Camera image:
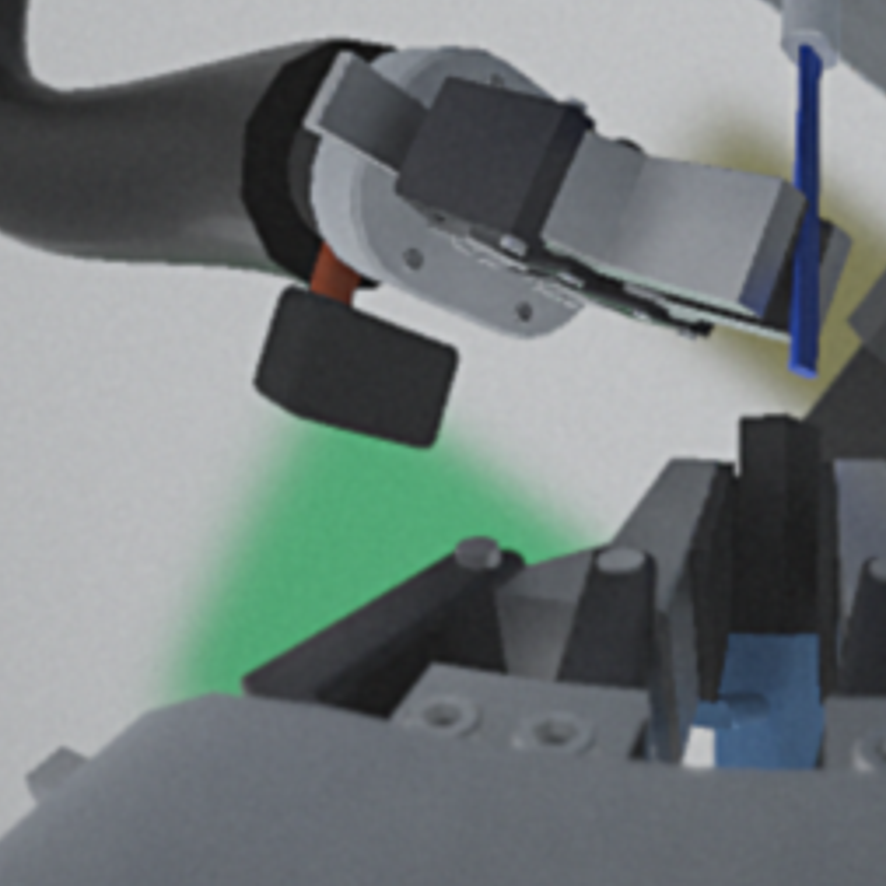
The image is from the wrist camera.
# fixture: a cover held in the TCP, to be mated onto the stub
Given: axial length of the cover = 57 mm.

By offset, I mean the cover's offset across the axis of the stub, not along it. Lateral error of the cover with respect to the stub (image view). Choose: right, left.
Left
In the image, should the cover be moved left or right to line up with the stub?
Right
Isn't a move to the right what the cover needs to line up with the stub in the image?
Yes
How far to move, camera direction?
6 mm away from the camera.
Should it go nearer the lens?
No
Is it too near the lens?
Yes
